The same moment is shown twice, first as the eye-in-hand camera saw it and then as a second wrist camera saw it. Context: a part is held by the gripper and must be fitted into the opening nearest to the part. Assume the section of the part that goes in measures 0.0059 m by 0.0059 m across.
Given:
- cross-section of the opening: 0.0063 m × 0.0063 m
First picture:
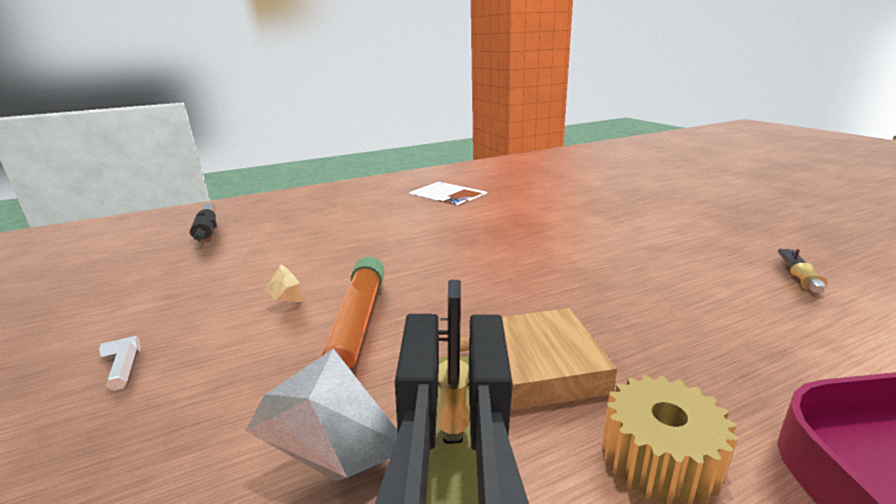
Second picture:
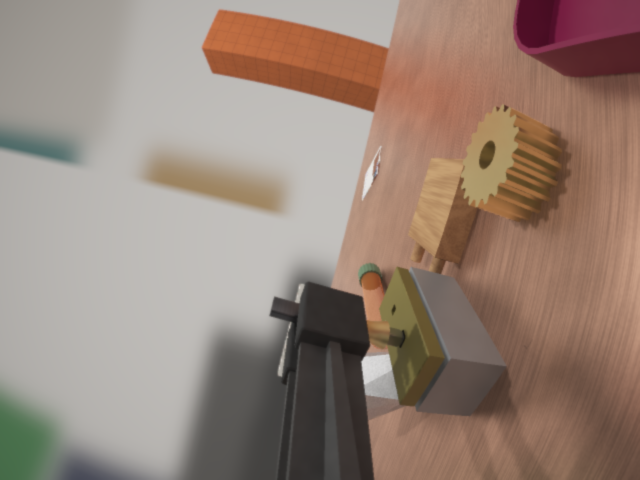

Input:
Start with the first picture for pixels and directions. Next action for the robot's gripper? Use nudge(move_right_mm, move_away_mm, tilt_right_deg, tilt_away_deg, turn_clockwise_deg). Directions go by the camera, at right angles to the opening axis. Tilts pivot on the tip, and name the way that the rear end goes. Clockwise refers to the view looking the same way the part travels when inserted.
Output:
nudge(0.0, 0.1, -2, 0, -1)
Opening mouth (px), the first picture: (453, 435)
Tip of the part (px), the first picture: (452, 435)
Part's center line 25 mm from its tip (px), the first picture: (453, 372)
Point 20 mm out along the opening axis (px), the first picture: (450, 386)
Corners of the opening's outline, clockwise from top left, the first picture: (443, 428), (462, 427), (463, 443), (443, 444)
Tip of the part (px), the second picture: (401, 338)
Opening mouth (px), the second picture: (401, 338)
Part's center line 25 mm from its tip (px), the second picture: (343, 325)
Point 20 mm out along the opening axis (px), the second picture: (355, 329)
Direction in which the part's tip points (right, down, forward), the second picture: [0.95, 0.28, 0.11]
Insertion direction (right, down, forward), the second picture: [0.96, 0.25, 0.09]
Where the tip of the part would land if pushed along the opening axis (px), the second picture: (401, 339)
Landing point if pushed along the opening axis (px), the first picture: (453, 436)
